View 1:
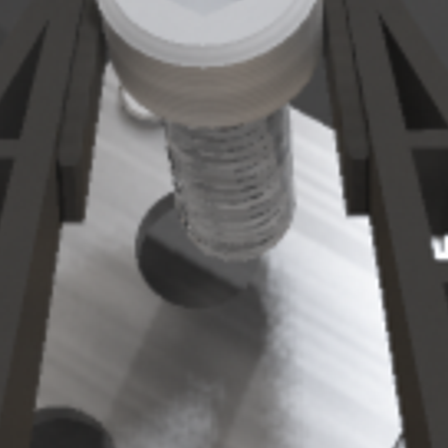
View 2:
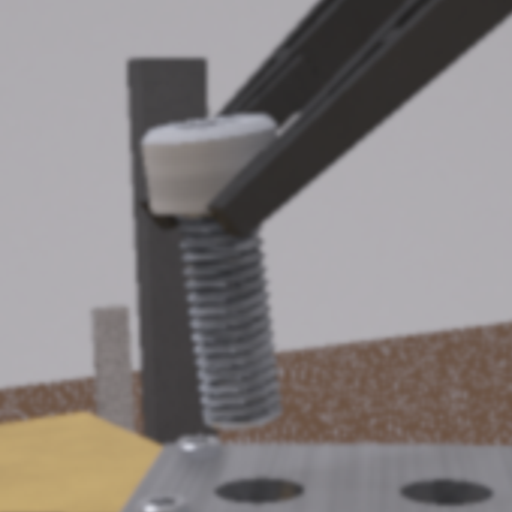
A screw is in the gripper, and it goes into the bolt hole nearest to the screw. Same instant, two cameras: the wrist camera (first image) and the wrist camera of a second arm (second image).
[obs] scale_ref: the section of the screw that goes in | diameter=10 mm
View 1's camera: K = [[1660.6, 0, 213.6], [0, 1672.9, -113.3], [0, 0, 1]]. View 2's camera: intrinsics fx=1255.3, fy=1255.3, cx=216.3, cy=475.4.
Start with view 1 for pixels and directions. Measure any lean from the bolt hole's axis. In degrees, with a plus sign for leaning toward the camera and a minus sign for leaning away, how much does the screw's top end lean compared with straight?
-6.9°
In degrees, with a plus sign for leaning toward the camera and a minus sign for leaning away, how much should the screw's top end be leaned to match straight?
+6.9°
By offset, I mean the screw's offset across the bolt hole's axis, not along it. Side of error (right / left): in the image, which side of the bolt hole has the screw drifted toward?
Right
